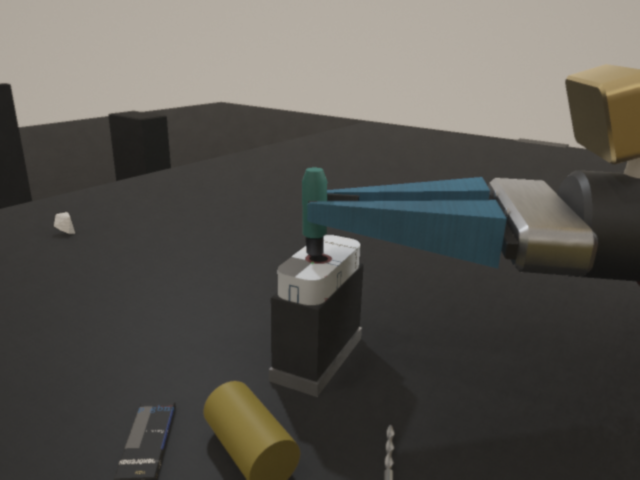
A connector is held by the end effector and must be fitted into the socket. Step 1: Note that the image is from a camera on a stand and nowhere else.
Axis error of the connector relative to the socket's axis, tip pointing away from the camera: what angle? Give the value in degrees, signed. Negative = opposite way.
0
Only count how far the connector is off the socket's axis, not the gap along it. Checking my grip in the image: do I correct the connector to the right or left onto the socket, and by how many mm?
Right, 2 mm
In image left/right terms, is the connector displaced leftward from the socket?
Yes
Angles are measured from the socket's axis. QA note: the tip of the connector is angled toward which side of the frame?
Right
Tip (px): (315, 254)
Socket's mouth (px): (318, 258)
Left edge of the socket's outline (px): (308, 258)
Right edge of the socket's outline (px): (328, 258)
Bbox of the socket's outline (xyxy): [309, 254, 328, 262]
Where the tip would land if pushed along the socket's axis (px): (314, 258)
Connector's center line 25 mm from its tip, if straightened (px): (315, 216)
